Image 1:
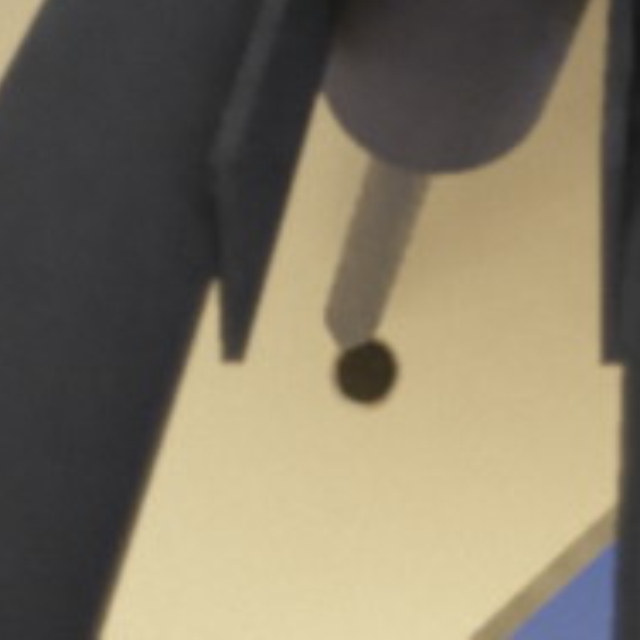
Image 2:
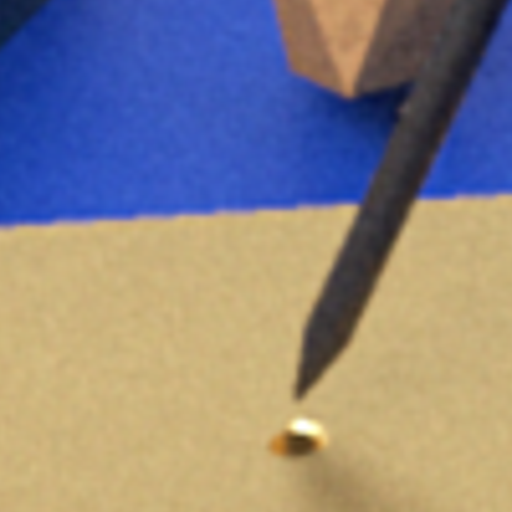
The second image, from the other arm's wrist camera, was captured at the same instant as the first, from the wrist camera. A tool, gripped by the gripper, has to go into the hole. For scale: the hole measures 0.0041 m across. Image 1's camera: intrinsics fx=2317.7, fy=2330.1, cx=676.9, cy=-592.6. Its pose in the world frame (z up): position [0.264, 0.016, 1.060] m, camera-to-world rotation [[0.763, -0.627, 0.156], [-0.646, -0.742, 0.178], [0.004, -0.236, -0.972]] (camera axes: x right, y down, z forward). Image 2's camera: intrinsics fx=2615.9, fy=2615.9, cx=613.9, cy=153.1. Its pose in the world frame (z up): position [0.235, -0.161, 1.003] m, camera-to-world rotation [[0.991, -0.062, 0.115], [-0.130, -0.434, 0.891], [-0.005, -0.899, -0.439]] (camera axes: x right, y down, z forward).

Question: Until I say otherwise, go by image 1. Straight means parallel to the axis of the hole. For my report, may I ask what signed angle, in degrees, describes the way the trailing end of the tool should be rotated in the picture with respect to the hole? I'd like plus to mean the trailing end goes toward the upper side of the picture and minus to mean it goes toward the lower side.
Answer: -27.3°

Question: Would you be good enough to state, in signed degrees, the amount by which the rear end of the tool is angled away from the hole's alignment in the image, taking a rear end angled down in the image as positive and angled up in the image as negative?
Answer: -27.3°

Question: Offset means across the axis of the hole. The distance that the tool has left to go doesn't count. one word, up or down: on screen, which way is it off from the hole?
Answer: up

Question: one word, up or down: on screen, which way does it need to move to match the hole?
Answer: down

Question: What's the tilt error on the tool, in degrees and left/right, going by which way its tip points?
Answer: 12.6° left

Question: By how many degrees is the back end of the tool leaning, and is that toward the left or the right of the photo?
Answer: 12.6°, toward the right.

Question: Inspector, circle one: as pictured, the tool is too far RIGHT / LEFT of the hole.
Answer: Left

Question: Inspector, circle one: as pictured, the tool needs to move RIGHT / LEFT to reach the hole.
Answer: Right
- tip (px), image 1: [342, 346]
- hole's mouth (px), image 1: [365, 372]
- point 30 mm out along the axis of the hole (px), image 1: [293, 466]
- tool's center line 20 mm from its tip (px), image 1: [381, 225]
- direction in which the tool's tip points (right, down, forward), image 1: [-0.22, 0.65, 0.73]
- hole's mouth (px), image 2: [295, 440]
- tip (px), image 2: [296, 401]
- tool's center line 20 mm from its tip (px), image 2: [405, 166]
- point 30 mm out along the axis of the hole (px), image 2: [270, 79]
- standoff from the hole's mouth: 2.0 mm
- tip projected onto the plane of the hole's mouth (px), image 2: [297, 424]
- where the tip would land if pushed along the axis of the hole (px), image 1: [346, 341]
